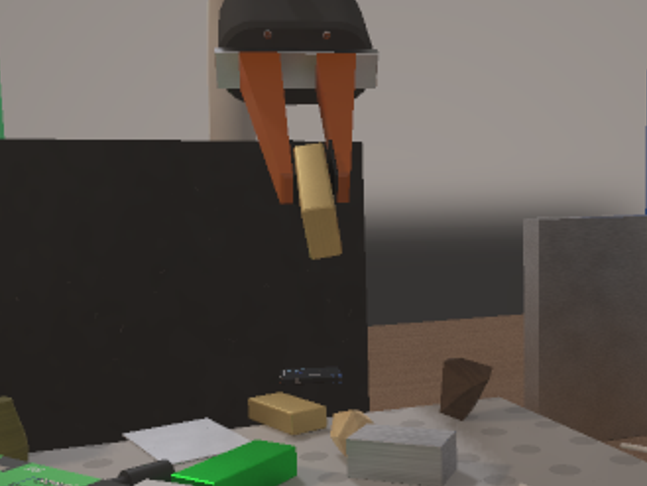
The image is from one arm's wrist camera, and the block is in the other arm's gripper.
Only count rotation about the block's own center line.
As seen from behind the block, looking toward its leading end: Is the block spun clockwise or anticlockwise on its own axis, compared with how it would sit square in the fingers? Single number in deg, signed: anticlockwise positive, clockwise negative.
-10
